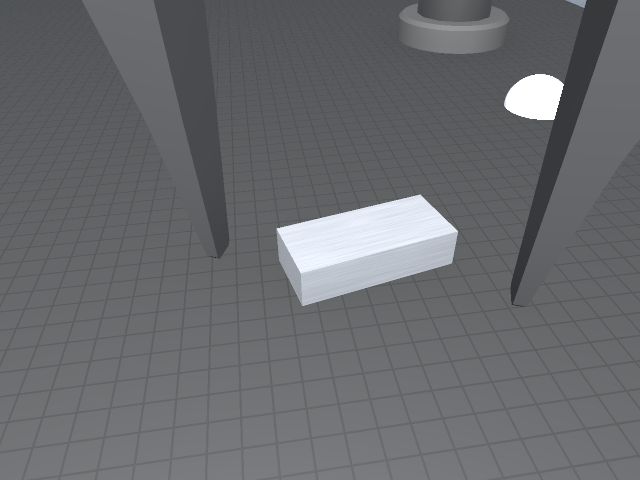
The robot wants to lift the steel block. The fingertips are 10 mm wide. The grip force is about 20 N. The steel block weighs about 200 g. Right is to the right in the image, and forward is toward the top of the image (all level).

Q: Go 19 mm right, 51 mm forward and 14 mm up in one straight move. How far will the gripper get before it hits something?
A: All the way
